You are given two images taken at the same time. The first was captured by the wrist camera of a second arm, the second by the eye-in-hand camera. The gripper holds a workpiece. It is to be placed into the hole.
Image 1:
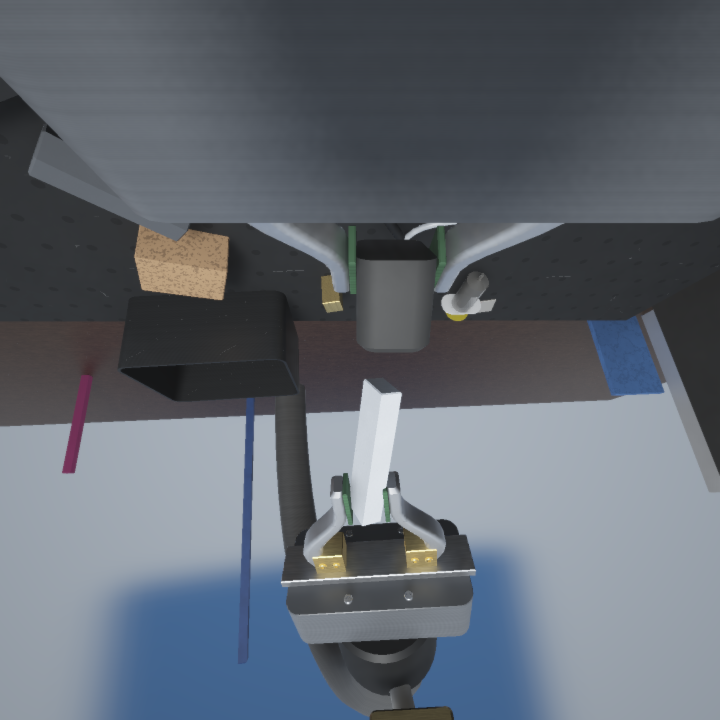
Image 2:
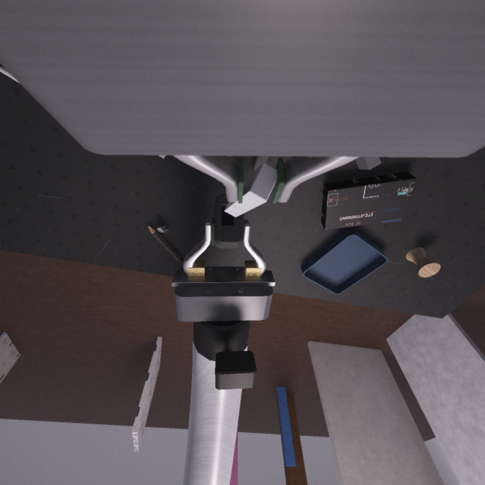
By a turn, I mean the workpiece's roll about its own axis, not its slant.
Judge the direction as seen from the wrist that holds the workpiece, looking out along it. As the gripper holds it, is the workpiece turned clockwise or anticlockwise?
Clockwise
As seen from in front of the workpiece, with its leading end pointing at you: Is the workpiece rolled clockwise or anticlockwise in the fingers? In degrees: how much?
Anticlockwise, 27°
